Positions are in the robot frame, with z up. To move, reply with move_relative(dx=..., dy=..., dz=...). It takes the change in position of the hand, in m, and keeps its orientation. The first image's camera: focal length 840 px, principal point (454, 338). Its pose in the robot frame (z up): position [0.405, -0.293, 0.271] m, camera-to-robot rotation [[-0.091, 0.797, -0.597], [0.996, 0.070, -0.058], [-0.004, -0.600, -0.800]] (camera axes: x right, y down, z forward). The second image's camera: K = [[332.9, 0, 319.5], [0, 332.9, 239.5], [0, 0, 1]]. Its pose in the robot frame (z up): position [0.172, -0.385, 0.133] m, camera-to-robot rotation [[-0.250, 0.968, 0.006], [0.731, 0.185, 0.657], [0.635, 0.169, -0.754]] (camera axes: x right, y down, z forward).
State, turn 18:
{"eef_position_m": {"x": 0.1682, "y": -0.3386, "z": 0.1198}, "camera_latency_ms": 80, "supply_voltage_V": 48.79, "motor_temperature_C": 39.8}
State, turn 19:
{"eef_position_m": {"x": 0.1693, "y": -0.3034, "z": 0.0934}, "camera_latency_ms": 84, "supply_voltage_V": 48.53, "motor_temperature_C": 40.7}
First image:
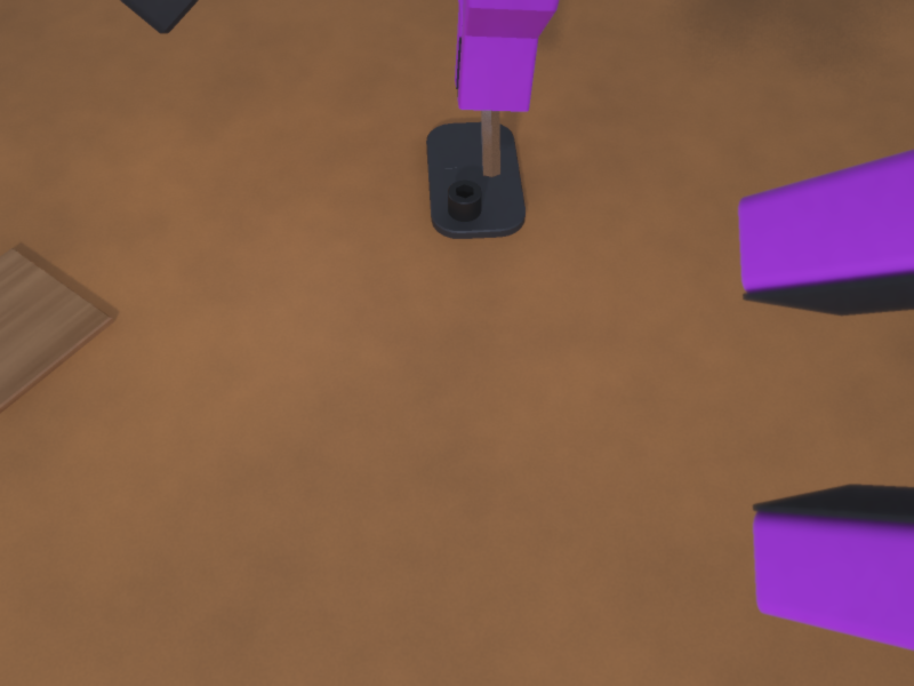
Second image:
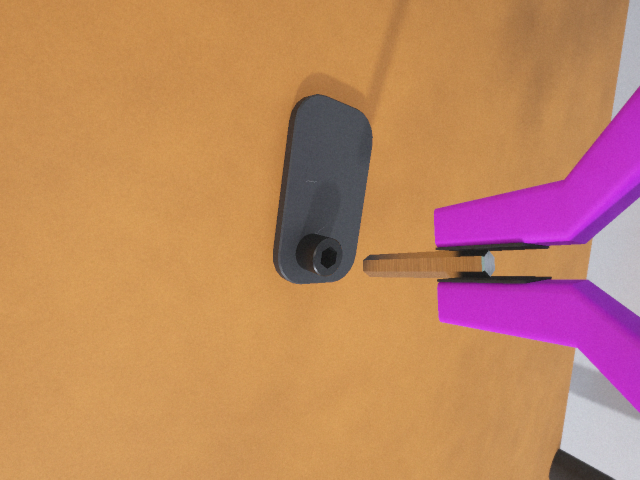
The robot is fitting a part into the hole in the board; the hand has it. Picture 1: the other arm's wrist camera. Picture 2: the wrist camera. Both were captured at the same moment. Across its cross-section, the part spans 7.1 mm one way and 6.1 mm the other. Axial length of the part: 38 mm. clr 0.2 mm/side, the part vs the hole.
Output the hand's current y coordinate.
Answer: -0.3034 m
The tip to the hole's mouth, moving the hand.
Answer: move_relative(dx=0.0006, dy=-0.0094, dz=-0.0089)
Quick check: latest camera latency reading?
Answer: 84 ms
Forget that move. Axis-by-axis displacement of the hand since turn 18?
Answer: {"x": 0.0011, "y": 0.0352, "z": -0.0264}
